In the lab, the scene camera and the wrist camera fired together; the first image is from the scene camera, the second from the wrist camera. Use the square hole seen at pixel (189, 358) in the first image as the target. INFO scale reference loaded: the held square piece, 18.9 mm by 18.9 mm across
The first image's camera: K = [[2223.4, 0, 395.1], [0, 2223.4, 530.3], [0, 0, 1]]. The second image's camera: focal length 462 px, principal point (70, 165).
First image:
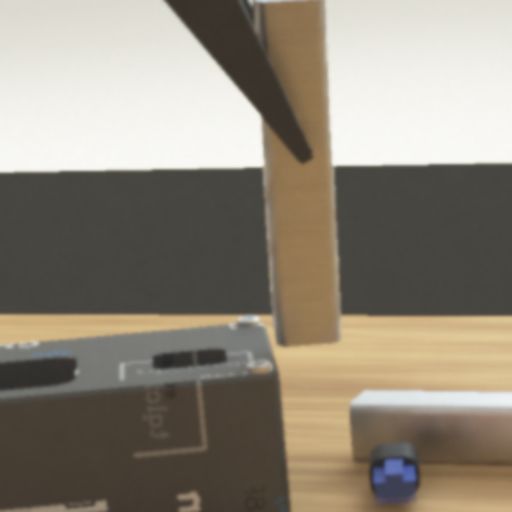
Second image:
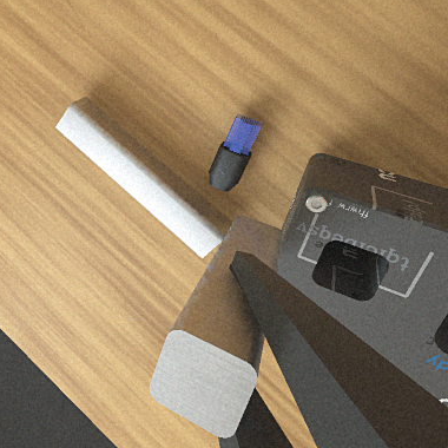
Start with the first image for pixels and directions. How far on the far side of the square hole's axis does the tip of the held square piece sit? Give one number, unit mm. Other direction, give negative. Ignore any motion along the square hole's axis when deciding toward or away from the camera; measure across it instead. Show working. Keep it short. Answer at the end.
The first image: tip at (307, 332), square hole at (189, 358)
The second image: tip at (253, 243), square hole at (348, 270)
Let g be the gap along the axis, d the offset away from the first image's camera, and s the offset to the right in the first image
s ≈ 34.6 mm
In the first image it looks 4.6 mm out along the axis: 0.97 g + 0.23 d - 0.01 s = 4.6
In the second image it looks -7.4 mm out along the axis: 0.51 g + 0.8 d - 0.33 s = -7.4
Solving: g = 4.6 mm, d = 2.1 mm
=> 2.1

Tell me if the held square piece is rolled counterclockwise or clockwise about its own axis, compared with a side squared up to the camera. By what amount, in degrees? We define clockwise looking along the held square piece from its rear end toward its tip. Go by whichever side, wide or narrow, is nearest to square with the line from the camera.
counterclockwise, 3 degrees

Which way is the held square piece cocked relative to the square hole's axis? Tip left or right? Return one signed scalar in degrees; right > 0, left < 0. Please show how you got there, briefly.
Tip at (307, 332)
50 mm back along its center line: (297, 168)
If it were straight, that would be at (293, 159)
The difference has a component of 3.1 px right
At about 3.56 px/mm, that's 3.1 / 3.56 = 0.9 mm
Its rear end leans asin(0.9 / 50) = 1° that way, so its tip points left
=> -1

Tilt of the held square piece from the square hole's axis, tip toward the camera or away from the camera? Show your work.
If it were straight, the held square piece would be seen about 77° from end-on
It's seen about 66° from end-on
Its rear end leans 77 - 66 = 11° toward the camera, so its tip points away from the camera
=> away

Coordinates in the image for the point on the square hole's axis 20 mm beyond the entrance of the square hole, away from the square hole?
(182, 290)

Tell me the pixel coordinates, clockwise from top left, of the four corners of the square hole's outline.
(151, 354), (225, 347), (228, 363), (152, 370)

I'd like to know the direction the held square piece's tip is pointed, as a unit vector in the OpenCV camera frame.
[0.03, 0.87, 0.49]

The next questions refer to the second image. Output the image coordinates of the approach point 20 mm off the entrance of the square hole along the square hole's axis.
(349, 301)

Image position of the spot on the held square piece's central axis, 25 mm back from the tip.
(245, 263)

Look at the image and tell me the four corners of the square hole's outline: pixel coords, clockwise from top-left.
(328, 236), (393, 259), (368, 304), (308, 281)

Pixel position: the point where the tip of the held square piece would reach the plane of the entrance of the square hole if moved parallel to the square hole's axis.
(254, 237)

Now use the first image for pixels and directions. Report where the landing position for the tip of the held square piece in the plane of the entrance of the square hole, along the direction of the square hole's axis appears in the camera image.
(308, 347)
